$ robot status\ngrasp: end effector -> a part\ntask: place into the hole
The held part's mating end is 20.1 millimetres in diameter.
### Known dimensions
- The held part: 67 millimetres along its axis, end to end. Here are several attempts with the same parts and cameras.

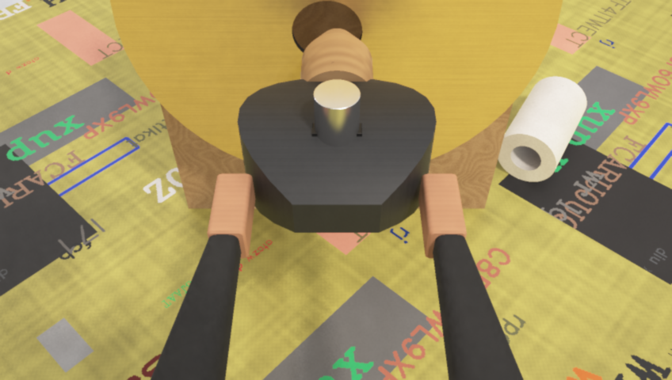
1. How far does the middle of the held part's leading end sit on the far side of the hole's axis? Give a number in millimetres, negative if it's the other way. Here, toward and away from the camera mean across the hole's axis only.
2
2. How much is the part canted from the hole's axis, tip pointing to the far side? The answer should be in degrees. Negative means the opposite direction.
0
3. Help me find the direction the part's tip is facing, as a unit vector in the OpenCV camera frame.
[0.00, -0.74, 0.67]
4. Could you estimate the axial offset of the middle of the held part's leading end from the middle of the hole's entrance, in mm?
2

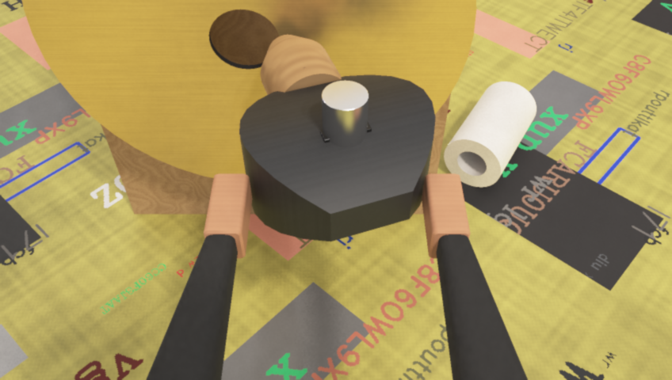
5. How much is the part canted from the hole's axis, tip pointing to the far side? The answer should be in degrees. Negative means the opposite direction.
4
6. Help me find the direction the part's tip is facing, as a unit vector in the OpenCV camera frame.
[-0.34, -0.69, 0.63]
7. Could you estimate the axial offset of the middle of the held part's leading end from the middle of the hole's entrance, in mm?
4

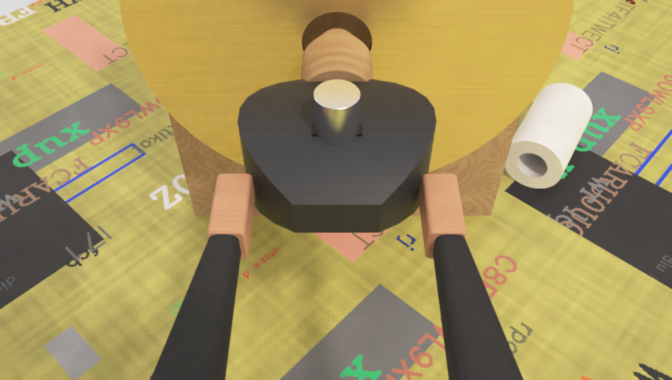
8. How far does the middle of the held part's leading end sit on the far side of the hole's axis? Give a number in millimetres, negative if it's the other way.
0
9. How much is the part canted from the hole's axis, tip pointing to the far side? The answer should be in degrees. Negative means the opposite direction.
0
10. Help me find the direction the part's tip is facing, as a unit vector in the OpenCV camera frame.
[0.00, -0.74, 0.67]
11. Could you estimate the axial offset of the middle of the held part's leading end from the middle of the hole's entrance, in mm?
0

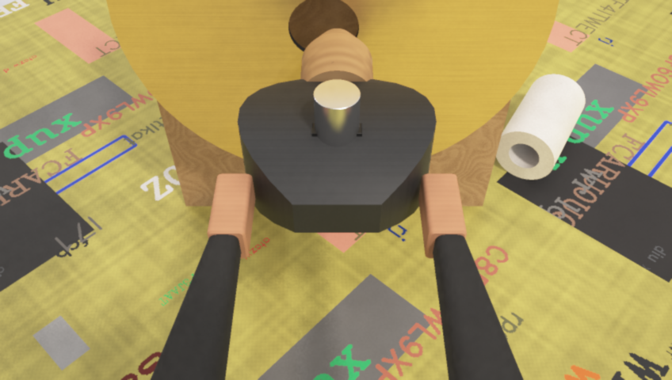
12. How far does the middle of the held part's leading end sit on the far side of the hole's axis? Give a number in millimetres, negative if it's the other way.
3
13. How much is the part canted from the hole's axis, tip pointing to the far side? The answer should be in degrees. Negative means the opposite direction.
0
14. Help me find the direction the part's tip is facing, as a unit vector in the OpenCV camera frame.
[0.00, -0.74, 0.67]
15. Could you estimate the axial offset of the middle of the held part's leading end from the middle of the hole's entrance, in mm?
3

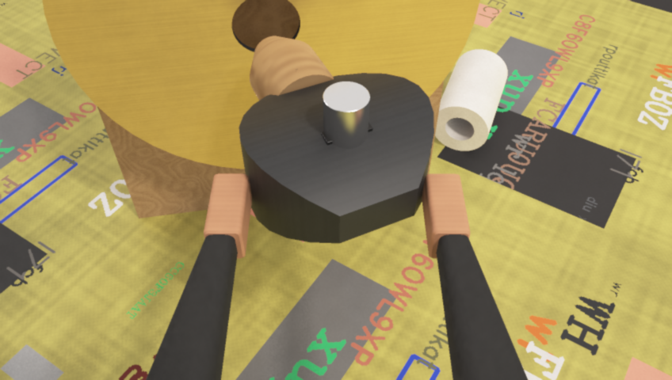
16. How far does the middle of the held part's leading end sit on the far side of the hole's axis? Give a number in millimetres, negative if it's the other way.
0
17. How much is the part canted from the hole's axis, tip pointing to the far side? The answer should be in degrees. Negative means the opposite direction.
-1
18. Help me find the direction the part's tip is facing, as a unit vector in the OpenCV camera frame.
[-0.42, -0.68, 0.60]
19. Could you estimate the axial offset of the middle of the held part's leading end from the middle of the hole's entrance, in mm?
14

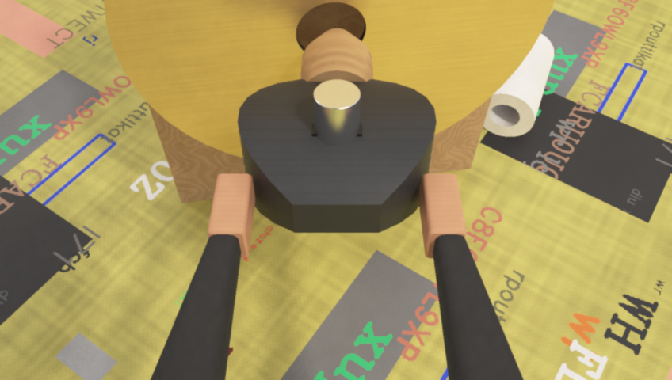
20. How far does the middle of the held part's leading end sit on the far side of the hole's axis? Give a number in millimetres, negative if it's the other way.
3
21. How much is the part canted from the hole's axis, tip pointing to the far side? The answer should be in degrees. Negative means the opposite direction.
8
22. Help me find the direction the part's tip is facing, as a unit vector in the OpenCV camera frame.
[0.00, -0.74, 0.67]
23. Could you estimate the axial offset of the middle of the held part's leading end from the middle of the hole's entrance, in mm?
1
